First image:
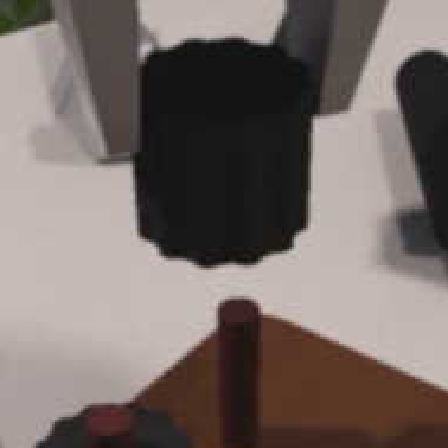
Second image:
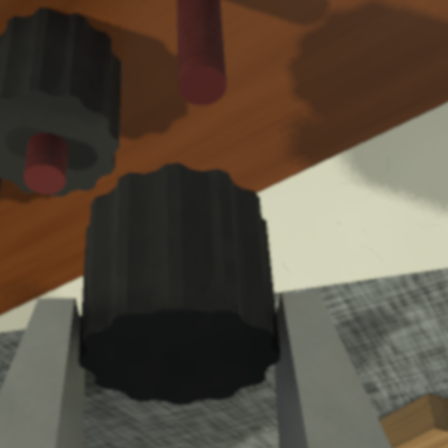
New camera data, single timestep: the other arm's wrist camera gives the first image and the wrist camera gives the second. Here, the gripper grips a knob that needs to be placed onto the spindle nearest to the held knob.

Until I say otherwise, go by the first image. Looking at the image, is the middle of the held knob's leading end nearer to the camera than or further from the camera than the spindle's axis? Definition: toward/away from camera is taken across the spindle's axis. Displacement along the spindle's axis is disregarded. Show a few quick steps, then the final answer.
The first image: leading end at [222, 218], spindle at [238, 310]
The second image: leading end at [176, 228], spindle at [202, 86]
Let g be the gap along the axis, d the offset away from the first image's camera, and s the offset to the right in the first image
s ≈ -2.4 mm
In the first image it looks 13.7 mm out along the axis: 0.8 g + 0.6 d = 13.7
In the second image it looks 19.1 mm out along the axis: 0.64 g - 0.71 d + 0.28 s = 19.1
Solving: g = 22.7 mm, d = -7.4 mm
Answer: Nearer
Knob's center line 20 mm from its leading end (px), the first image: [219, 94]
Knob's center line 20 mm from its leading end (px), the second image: [178, 346]
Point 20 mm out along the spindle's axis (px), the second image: [207, 183]
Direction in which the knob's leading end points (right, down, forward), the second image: [0.00, -0.86, 0.51]
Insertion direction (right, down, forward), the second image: [0.00, -0.86, 0.51]
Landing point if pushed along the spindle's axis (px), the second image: [173, 118]
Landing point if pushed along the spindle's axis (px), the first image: [224, 337]
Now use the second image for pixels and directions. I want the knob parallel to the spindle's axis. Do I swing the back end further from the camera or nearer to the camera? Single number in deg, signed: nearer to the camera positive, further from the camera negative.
0
